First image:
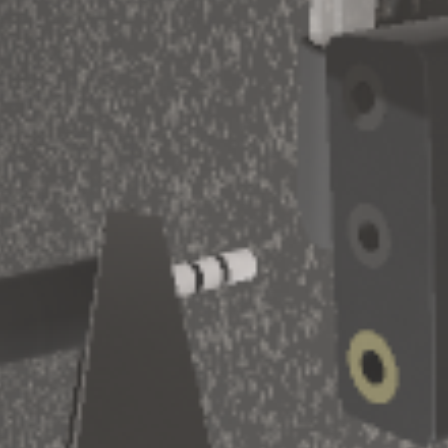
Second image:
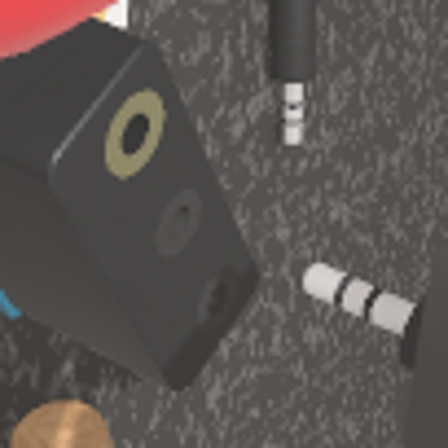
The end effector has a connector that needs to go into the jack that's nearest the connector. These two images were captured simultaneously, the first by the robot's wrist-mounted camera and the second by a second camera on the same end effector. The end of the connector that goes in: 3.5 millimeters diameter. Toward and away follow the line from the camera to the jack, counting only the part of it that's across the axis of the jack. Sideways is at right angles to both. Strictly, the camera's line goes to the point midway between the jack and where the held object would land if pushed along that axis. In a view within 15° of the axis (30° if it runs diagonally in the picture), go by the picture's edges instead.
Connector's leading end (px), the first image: (251,262)
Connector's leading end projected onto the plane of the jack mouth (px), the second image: (182,218)
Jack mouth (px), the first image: (369,235)
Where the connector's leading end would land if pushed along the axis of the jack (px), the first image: (365,234)
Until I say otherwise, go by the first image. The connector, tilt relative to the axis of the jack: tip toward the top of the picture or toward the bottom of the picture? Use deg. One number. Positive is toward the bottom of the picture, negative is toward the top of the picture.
0
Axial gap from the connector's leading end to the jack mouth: 17 mm
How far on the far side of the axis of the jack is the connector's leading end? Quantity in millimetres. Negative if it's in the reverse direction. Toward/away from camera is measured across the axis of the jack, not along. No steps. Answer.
1
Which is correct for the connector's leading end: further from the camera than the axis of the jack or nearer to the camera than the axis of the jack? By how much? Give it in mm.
1 mm further
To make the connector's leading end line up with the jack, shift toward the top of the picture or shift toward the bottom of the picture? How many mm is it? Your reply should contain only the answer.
0 mm
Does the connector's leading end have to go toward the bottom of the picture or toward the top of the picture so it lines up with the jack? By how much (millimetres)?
0 mm
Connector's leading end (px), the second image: (309,275)
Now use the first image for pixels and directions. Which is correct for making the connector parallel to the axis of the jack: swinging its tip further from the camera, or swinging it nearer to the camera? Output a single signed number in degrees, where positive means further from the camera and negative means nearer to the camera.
0
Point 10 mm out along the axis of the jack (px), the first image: (302,252)
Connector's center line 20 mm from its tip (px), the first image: (99,299)
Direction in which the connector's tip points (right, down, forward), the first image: [0.87, -0.07, 0.49]
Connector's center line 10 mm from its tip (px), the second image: (390,311)
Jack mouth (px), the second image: (178,222)
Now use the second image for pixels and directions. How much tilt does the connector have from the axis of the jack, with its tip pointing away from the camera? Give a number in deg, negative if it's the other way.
0
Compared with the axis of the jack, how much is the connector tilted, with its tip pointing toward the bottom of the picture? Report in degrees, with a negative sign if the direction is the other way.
0
